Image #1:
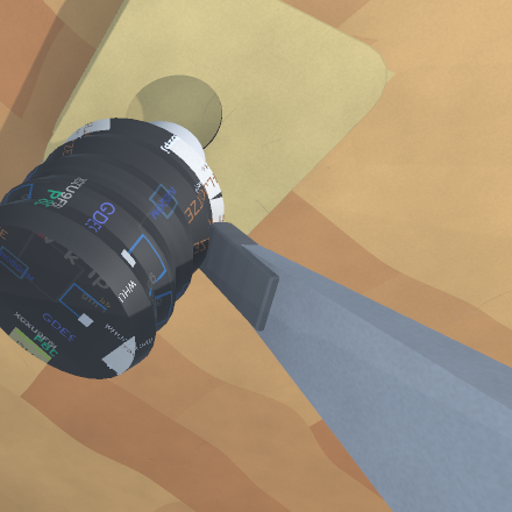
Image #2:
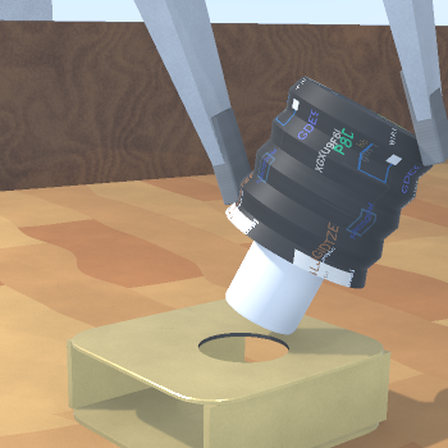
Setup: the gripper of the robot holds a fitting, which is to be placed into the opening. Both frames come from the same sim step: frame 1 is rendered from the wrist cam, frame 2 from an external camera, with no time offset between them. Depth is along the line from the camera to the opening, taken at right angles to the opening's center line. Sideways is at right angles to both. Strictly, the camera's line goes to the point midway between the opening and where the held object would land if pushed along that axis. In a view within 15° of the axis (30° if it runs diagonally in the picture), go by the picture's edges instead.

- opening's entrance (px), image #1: (172, 120)
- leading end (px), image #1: (164, 155)
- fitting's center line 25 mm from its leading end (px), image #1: (135, 191)
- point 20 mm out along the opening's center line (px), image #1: (176, 139)
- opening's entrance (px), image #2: (243, 347)
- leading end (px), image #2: (259, 314)
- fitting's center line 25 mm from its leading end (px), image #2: (290, 256)
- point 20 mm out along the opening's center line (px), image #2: (244, 294)
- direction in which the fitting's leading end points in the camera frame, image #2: [-0.46, 0.85, 0.24]
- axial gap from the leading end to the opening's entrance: 10 mm
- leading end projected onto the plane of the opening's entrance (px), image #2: (258, 339)
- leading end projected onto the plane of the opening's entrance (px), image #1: (163, 146)
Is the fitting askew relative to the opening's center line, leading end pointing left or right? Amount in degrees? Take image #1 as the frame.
right, 26 deg
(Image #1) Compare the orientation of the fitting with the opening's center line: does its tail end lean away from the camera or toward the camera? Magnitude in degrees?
away, 3 deg
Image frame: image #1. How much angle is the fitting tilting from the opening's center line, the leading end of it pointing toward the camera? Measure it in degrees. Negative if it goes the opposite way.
3
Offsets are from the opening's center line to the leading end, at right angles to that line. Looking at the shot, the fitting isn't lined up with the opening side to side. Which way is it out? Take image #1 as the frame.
Left
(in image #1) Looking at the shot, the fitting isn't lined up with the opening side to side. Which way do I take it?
Right
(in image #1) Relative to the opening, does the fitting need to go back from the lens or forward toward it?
Forward toward the lens, 9 mm.
